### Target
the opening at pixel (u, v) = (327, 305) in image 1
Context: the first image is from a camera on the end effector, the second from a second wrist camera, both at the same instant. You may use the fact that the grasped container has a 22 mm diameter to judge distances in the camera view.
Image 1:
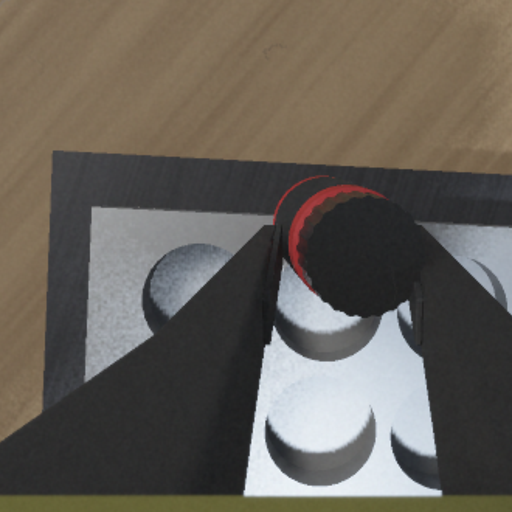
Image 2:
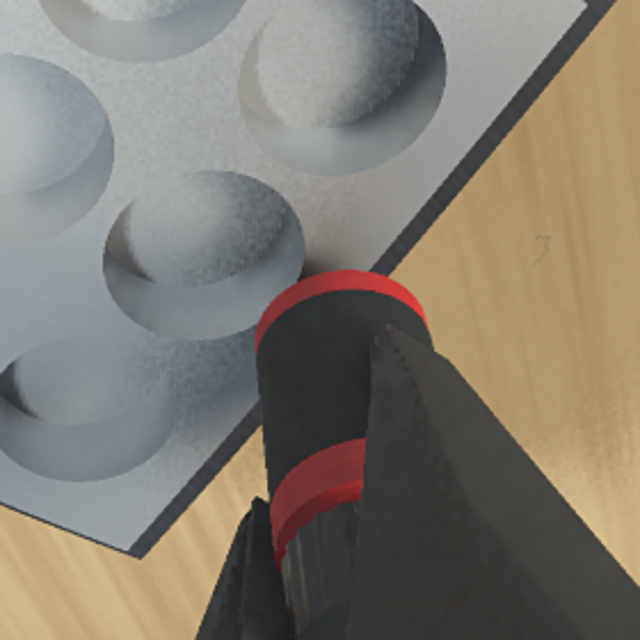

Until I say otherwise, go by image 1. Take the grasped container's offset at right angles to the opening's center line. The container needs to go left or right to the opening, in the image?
Right
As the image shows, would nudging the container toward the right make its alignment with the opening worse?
No
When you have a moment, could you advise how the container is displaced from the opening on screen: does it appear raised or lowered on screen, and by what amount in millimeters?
Raised, 18.7 mm
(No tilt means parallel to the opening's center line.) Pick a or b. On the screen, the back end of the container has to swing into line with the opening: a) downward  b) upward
b
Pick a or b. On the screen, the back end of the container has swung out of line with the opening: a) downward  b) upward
a
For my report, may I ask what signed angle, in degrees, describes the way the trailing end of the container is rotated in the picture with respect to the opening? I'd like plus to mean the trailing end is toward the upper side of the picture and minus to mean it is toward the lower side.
-4°
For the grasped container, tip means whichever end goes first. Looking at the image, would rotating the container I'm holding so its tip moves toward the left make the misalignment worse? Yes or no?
Yes
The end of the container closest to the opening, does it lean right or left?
It leans left.
